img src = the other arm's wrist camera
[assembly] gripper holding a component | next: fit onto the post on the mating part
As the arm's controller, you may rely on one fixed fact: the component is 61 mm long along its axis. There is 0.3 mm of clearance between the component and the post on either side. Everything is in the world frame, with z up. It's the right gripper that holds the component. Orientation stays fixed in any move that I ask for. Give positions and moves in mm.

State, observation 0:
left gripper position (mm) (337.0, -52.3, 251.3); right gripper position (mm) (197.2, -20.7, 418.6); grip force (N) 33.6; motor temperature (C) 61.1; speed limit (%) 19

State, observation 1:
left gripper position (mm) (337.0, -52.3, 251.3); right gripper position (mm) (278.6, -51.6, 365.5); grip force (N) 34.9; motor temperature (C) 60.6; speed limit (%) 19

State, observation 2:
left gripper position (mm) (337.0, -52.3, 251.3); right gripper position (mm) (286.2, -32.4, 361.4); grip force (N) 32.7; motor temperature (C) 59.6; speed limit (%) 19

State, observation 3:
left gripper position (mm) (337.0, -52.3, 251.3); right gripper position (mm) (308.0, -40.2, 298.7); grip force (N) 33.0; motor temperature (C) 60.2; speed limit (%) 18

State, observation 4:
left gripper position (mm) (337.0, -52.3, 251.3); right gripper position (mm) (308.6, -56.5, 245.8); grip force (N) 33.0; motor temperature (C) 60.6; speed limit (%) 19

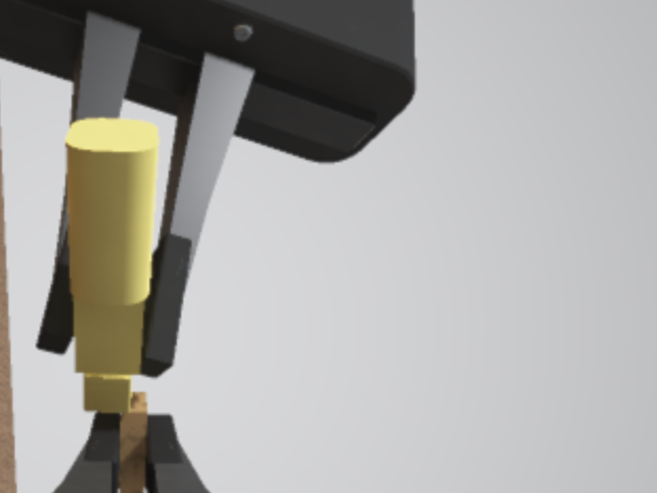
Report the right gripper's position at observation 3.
(308.0, -40.2, 298.7)

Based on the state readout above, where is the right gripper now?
(308.6, -56.5, 245.8)

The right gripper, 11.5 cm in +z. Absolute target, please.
(308.6, -56.5, 360.8)
